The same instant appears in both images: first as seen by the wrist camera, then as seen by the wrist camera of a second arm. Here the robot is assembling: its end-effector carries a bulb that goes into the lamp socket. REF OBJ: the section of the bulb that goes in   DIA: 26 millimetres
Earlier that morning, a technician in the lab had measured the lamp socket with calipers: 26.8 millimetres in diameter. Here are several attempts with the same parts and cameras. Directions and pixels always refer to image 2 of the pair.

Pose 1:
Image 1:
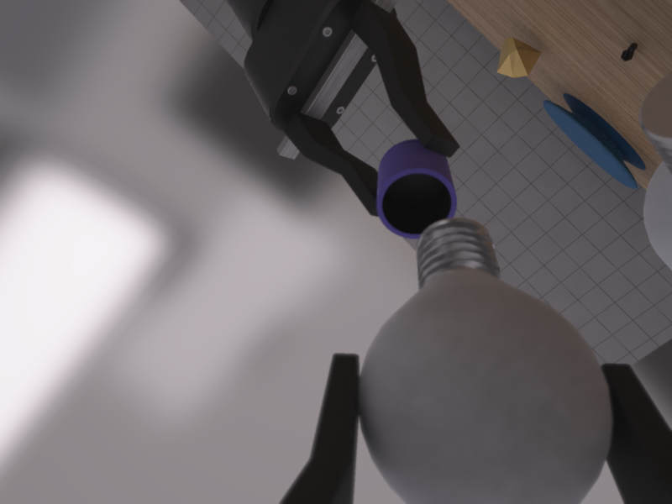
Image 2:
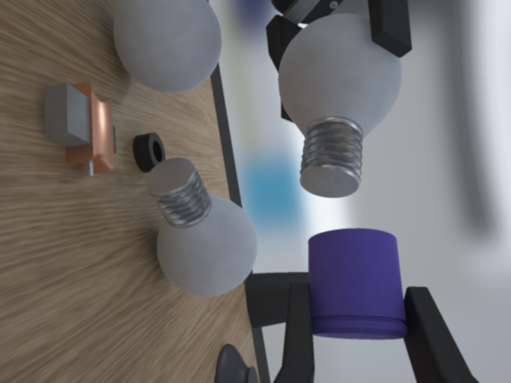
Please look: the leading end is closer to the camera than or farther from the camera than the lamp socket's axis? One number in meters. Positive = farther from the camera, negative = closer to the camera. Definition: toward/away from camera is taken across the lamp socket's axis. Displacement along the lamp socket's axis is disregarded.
0.0089
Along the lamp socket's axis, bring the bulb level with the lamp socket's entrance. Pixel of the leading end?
(331, 249)
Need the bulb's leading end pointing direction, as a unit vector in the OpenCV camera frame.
[-0.16, 0.87, -0.47]

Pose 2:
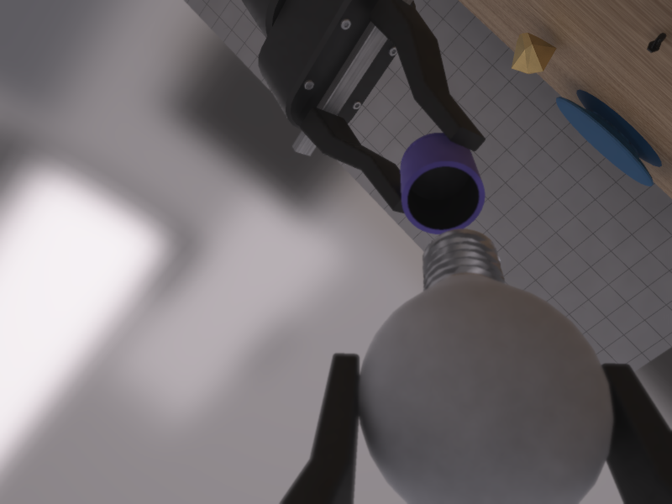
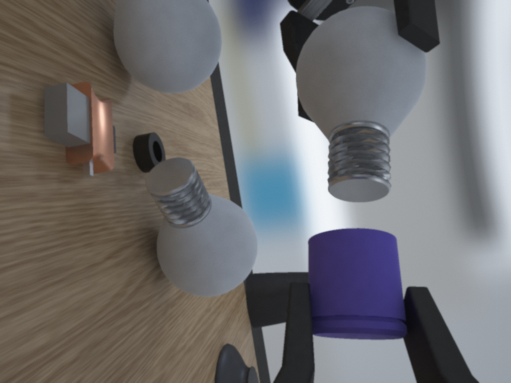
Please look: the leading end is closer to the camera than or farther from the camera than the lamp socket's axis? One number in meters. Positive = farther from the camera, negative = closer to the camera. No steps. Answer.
0.0105
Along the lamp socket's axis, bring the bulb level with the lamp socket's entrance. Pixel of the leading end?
(362, 249)
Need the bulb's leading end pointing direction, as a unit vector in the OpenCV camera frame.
[-0.11, 0.91, -0.39]

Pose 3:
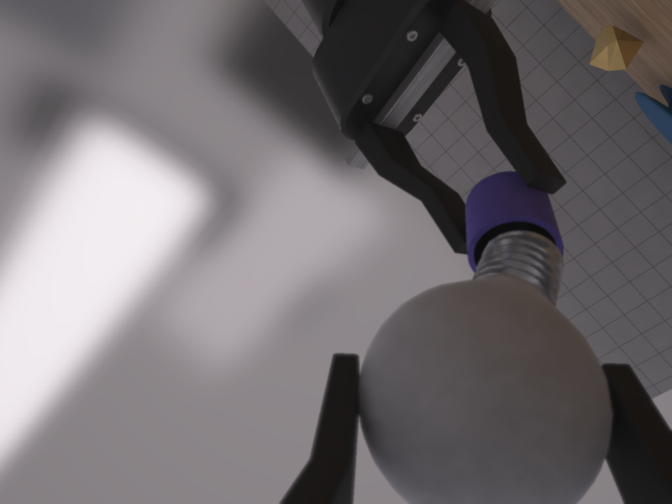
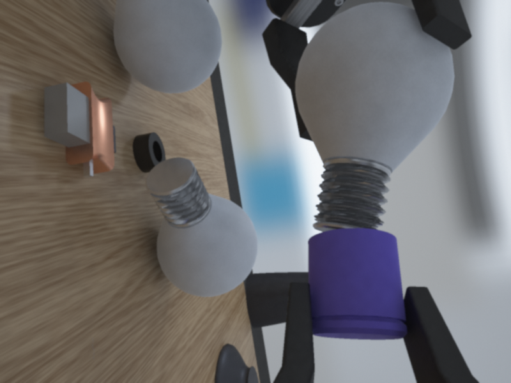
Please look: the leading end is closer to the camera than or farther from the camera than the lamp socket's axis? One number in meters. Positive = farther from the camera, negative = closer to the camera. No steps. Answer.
0.0017
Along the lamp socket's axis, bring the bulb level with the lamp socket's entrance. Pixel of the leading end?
(346, 243)
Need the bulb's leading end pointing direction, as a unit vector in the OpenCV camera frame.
[-0.20, 0.97, -0.17]

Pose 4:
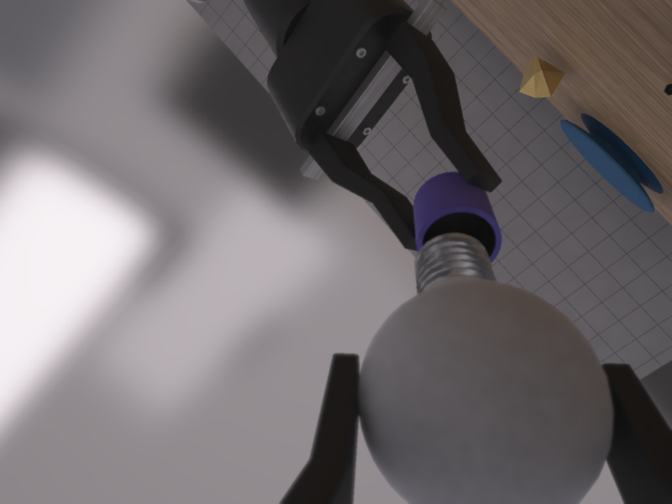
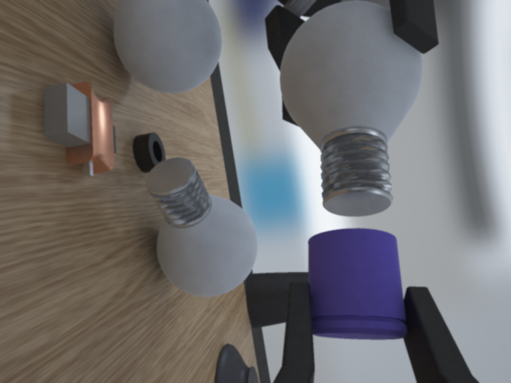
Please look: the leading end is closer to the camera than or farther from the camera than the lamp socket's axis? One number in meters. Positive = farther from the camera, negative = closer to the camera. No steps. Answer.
-0.0029
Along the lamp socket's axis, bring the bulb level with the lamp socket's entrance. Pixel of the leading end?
(359, 239)
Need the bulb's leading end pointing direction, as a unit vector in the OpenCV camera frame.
[-0.05, 0.91, -0.41]
